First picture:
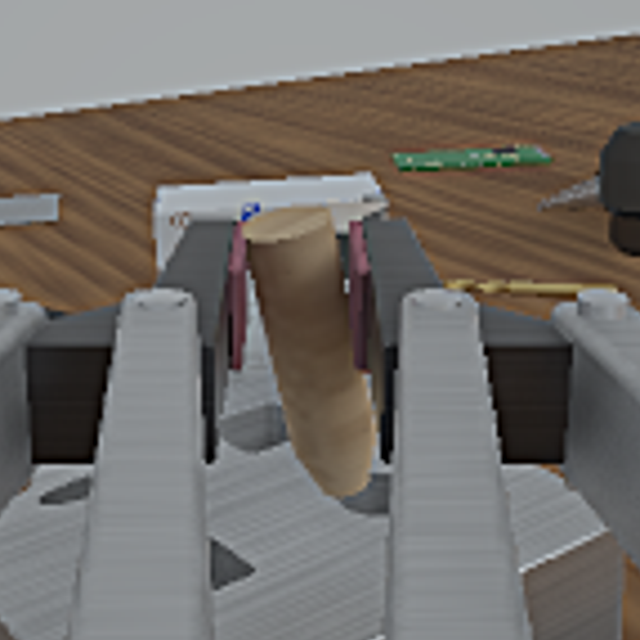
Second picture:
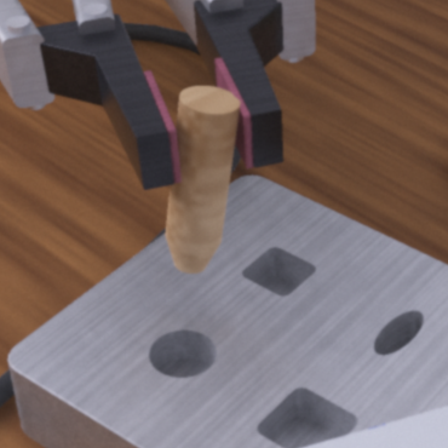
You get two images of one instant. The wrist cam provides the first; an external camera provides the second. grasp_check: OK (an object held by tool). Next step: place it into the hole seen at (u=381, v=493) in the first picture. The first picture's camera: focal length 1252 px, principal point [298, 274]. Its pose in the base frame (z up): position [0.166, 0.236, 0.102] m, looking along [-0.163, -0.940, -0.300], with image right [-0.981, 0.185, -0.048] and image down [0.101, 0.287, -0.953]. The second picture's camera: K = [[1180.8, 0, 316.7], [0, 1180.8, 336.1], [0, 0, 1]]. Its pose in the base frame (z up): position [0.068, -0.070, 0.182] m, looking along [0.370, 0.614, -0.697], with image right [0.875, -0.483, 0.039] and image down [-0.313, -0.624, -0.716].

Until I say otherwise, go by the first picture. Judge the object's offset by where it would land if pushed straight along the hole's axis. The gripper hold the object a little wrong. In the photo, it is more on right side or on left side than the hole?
Left side
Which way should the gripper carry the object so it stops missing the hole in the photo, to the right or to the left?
It should carry it to the right.
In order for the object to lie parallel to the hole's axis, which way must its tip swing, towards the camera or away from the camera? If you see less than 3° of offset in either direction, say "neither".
Towards
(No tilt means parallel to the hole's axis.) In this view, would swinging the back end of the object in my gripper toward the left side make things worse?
Yes
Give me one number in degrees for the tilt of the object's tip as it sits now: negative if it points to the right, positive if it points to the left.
-9°
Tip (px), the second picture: [190, 264]
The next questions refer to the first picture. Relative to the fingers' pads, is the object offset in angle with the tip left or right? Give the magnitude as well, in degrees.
Right, 12°
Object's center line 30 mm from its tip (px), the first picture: [296, 268]
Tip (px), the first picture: [344, 483]
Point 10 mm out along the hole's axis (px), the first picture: [379, 428]
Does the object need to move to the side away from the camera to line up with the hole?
Yes
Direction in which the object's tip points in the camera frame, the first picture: [0.20, 0.91, 0.37]
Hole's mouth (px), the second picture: [182, 353]
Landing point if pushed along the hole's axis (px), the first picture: [346, 548]
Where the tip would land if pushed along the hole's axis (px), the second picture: [191, 299]
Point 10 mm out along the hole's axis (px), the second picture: [180, 315]
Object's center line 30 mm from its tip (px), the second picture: [206, 129]
